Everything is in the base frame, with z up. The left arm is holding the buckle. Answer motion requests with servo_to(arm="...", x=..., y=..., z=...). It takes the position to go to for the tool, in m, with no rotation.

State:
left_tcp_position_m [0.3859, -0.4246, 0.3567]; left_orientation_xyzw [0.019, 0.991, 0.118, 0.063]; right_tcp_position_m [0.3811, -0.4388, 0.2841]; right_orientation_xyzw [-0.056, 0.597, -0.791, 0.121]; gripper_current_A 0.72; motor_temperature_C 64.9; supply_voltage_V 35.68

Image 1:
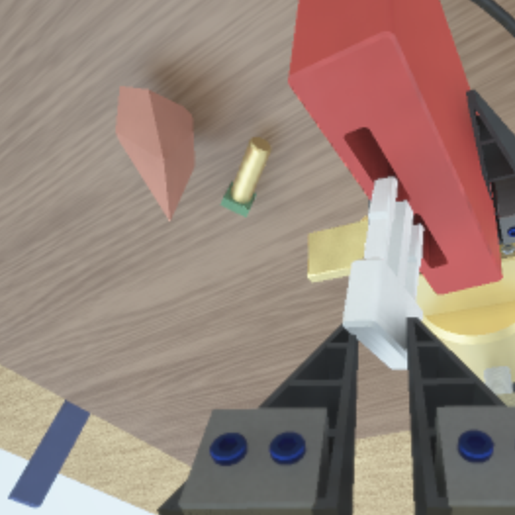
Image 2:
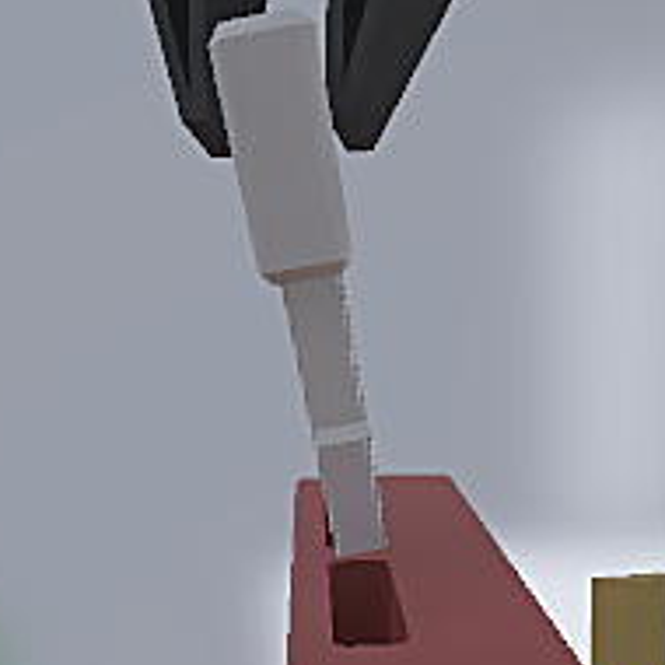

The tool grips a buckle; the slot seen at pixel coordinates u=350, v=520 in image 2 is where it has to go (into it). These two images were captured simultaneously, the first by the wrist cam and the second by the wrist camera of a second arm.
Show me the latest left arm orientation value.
[0.019, 0.991, 0.118, 0.063]

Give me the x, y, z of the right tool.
[0.3811, -0.4388, 0.2841]
